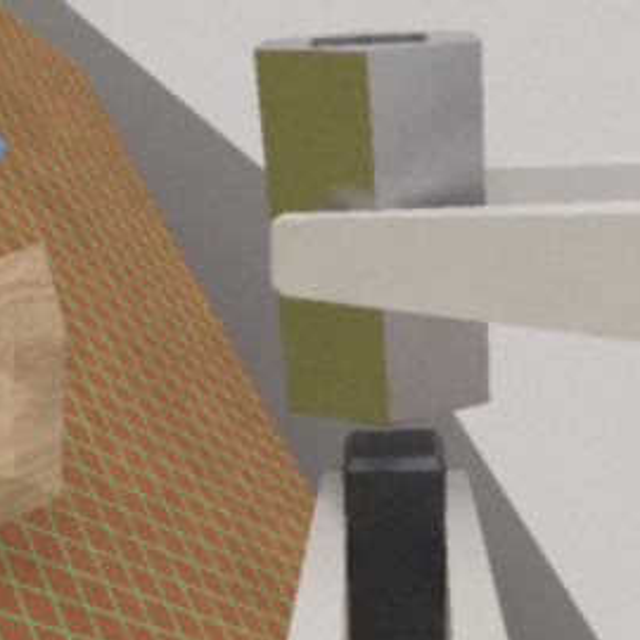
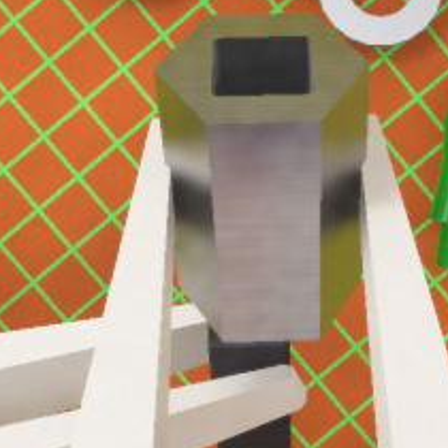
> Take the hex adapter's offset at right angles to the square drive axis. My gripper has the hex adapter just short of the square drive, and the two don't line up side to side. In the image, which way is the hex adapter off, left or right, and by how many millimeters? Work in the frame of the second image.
Right, 4 mm

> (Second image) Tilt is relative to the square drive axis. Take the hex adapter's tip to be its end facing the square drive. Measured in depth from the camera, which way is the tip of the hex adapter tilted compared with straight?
Toward the camera

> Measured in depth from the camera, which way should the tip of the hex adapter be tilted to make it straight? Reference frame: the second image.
Away from the camera
